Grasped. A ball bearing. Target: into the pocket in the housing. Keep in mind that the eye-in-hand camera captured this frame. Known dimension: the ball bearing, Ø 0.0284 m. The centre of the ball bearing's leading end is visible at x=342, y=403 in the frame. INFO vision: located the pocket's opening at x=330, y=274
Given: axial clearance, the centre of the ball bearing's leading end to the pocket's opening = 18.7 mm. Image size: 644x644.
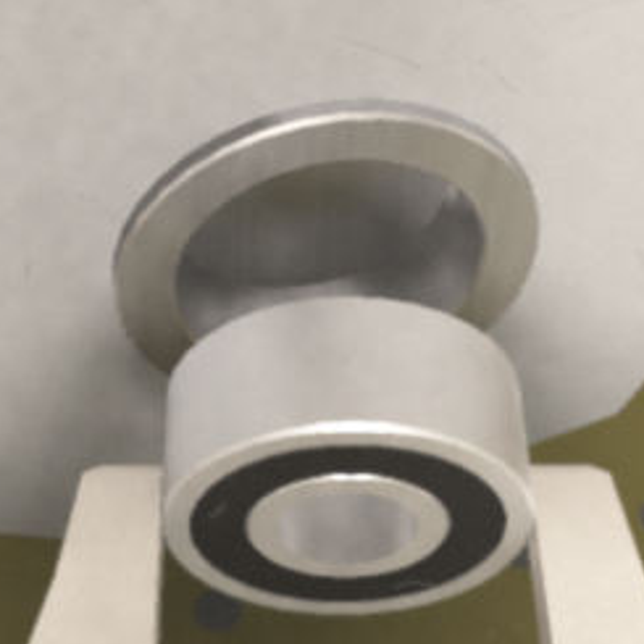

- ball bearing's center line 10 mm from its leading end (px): x=346, y=515
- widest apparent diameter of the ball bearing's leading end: 351 px
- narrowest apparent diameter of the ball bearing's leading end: 195 px
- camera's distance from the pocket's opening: 14.8 cm
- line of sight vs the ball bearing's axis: 57°
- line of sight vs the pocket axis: 50°
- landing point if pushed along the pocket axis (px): x=301, y=233
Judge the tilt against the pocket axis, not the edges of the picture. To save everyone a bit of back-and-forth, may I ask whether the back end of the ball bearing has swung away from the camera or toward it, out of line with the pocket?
Away
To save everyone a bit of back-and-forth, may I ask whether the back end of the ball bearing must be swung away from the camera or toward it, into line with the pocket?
Toward
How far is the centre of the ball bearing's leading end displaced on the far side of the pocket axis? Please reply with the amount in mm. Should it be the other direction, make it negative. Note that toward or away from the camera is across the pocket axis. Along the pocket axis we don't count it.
-6.5
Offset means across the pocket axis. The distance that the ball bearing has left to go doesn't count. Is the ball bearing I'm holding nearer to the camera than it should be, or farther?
It's nearer than it should be.
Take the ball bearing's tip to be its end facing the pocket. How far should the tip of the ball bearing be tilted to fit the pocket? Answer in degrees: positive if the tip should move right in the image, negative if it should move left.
-10°
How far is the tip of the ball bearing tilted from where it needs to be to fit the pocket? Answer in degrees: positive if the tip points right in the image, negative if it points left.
+10°
